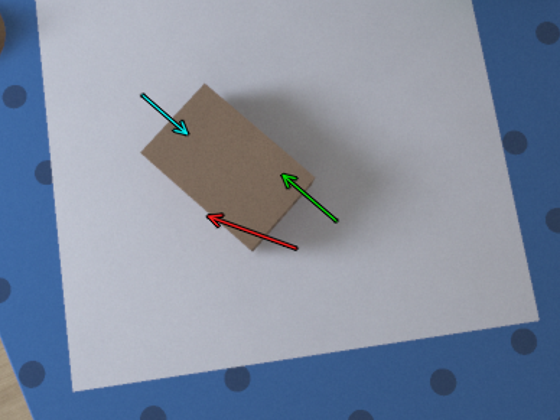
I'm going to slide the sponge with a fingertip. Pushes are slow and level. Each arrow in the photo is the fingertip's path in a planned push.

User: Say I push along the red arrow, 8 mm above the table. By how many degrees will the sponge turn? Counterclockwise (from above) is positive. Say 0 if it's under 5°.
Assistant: -25
